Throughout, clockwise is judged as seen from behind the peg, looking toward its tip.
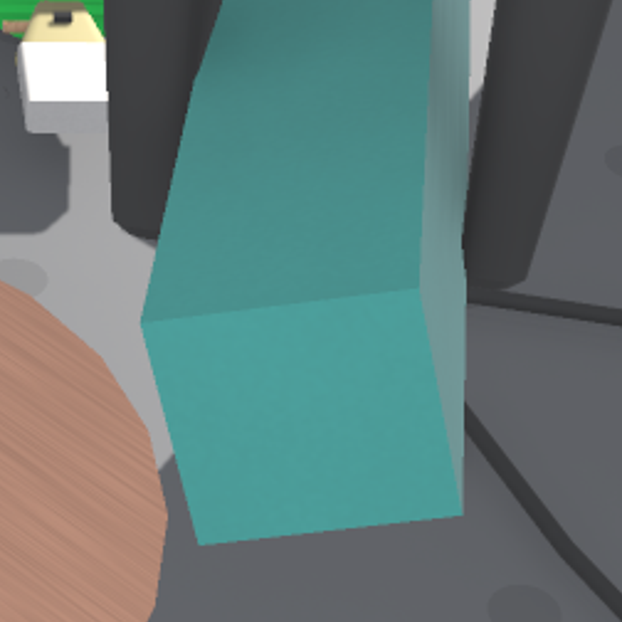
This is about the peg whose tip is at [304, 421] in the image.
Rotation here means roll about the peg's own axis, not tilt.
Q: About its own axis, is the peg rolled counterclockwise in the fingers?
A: No
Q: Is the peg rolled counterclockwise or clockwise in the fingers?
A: Clockwise
